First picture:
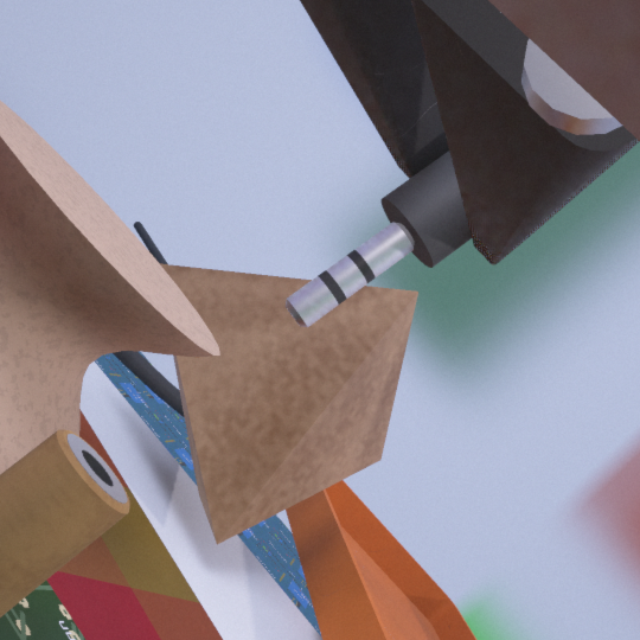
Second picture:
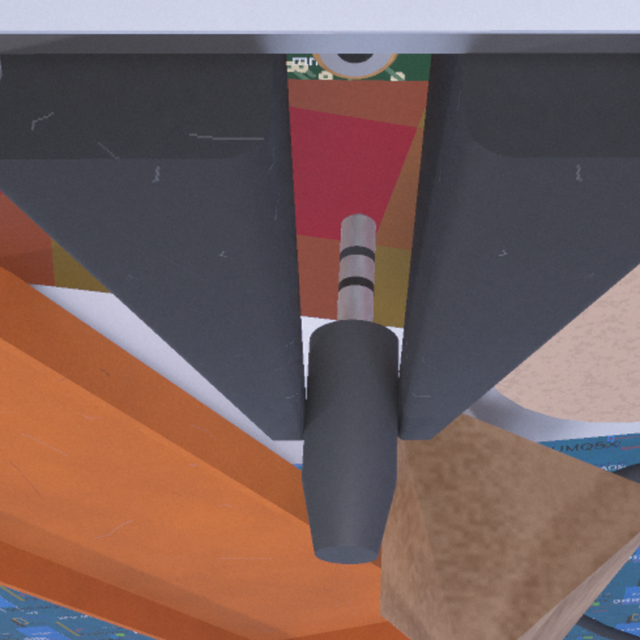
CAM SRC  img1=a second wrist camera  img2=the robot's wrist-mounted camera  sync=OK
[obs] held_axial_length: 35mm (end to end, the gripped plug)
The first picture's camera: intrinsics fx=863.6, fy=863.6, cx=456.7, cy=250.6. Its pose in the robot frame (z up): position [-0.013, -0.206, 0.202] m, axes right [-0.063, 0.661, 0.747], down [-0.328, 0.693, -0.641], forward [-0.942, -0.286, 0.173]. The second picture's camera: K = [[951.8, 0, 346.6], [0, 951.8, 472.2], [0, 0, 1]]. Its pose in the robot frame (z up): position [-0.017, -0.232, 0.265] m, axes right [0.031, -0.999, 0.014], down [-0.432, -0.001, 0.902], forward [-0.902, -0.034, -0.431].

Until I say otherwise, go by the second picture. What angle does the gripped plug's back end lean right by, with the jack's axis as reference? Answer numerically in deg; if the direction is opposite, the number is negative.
-3
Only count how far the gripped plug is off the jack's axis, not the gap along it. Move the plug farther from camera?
No
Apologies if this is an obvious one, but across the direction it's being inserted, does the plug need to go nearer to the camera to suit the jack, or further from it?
nearer
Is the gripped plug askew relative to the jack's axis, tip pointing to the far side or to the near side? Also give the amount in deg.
0°
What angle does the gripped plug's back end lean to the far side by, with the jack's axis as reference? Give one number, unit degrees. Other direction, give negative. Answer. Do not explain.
0
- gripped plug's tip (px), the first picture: (292, 316)
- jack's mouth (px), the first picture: (97, 468)
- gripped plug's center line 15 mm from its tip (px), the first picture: (414, 227)
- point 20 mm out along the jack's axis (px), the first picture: (274, 327)
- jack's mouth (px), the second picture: (355, 48)
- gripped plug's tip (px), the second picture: (358, 221)
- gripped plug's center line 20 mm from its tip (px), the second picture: (352, 399)
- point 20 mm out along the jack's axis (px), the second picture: (358, 200)
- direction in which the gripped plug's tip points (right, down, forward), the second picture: [0.04, -0.93, 0.36]
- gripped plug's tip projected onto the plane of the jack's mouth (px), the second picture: (355, 53)
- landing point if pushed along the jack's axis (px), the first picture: (100, 469)
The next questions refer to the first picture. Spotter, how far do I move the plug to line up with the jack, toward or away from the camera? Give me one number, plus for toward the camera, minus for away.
+1 mm
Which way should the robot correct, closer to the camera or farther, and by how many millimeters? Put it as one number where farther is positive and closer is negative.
-1 mm
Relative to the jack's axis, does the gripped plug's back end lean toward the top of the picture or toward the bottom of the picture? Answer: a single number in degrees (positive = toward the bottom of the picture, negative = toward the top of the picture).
3
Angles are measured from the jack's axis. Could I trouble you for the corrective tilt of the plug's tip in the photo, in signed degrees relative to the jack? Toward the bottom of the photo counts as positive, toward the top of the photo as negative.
+3°
